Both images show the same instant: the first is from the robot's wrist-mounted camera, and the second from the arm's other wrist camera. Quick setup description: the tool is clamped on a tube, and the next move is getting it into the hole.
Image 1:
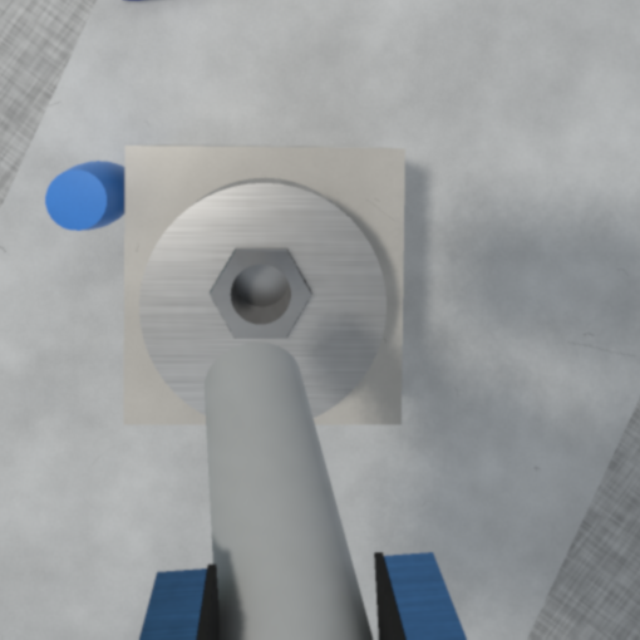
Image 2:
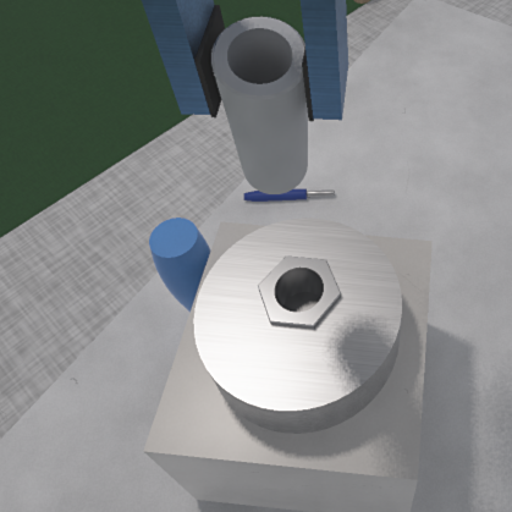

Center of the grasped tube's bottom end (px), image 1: (253, 383)
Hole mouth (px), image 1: (260, 294)
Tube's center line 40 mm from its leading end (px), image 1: (287, 597)
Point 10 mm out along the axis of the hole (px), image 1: (260, 303)
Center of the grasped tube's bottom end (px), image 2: (275, 163)
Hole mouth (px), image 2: (299, 289)
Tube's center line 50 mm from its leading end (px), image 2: (263, 79)
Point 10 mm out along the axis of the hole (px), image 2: (296, 275)
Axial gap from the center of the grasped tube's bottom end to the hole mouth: 72.1 mm
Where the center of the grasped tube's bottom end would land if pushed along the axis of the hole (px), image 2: (299, 285)
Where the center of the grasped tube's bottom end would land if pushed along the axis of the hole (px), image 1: (260, 290)

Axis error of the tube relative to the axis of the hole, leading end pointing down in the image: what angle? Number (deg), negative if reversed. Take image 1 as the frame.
-18

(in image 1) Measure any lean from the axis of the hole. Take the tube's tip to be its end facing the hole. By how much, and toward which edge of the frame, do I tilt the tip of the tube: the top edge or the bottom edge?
18° toward the bottom edge

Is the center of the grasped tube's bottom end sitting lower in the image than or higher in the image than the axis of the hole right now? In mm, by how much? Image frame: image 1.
Higher, 1.3 mm

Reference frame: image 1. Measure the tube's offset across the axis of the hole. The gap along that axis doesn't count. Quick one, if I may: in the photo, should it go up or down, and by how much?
Down, 1.3 mm

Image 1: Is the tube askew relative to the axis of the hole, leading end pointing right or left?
Left

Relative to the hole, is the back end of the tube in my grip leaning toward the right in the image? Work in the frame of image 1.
Yes
